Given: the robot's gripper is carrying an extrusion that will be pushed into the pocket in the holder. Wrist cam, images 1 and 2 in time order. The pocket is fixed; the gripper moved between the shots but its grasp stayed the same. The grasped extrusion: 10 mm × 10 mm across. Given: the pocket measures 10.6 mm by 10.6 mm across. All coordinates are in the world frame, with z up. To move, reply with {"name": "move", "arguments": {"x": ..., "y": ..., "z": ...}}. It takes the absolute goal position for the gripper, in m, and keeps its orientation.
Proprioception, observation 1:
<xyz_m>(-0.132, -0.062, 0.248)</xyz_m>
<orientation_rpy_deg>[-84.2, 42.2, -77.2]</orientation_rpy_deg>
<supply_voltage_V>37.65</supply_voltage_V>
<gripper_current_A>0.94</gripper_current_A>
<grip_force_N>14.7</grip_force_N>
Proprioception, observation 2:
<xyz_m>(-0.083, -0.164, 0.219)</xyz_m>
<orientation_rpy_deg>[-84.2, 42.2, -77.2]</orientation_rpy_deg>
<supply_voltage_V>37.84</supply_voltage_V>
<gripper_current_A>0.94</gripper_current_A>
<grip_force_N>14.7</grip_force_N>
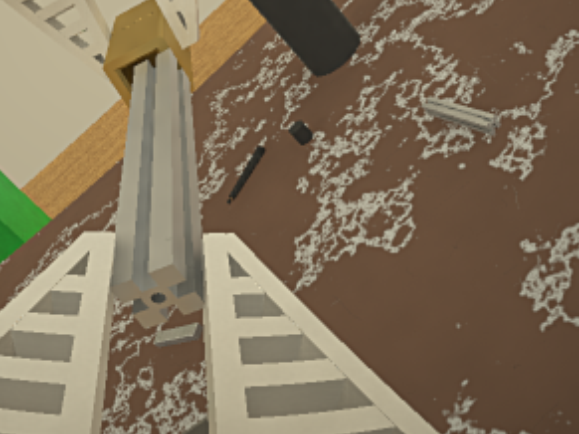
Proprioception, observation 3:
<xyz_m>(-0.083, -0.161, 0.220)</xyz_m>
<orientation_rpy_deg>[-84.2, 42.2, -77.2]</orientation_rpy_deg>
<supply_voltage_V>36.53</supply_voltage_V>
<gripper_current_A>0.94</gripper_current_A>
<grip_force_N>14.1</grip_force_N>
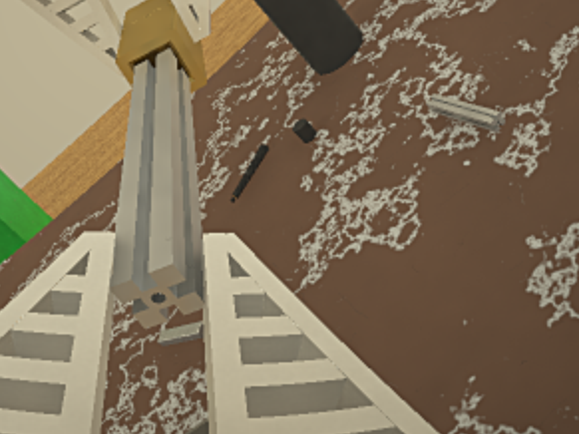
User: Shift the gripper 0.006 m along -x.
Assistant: {"name": "move", "arguments": {"x": -0.089, "y": -0.161, "z": 0.220}}
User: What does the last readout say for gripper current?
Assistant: 0.94 A
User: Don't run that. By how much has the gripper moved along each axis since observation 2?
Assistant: (0.000, 0.003, 0.001)
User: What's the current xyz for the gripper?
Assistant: (-0.083, -0.161, 0.220)
